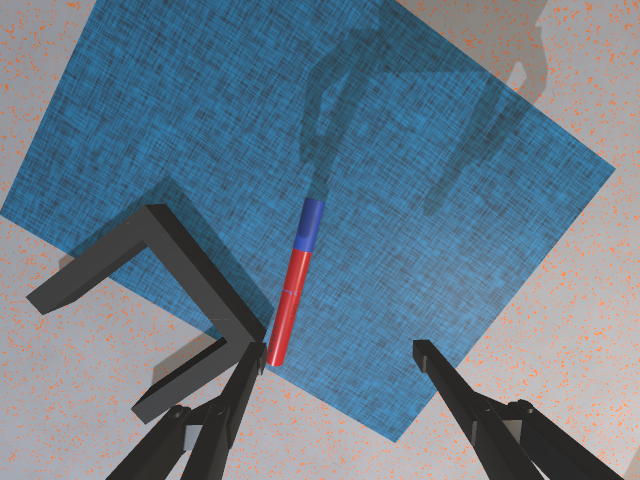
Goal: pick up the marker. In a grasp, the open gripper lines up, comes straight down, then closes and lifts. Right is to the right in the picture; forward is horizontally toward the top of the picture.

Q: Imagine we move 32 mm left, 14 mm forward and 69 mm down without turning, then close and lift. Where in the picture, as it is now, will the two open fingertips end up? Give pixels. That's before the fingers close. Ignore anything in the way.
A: [244, 284] and [343, 282]

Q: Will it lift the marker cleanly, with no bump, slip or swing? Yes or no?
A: No

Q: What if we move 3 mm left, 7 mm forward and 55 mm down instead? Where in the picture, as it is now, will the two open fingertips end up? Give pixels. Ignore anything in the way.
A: [277, 300] and [382, 298]

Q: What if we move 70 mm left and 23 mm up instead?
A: [103, 380] and [277, 377]

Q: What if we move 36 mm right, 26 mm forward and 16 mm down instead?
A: [331, 294] and [465, 292]

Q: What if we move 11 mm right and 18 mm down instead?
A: [290, 333] and [419, 331]

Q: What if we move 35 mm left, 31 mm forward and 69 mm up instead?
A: [78, 392] and [377, 388]

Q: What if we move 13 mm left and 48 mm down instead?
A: [261, 312] and [370, 310]

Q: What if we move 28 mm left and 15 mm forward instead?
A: [213, 325] and [360, 322]

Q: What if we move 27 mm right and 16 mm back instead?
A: [317, 377] and [459, 375]
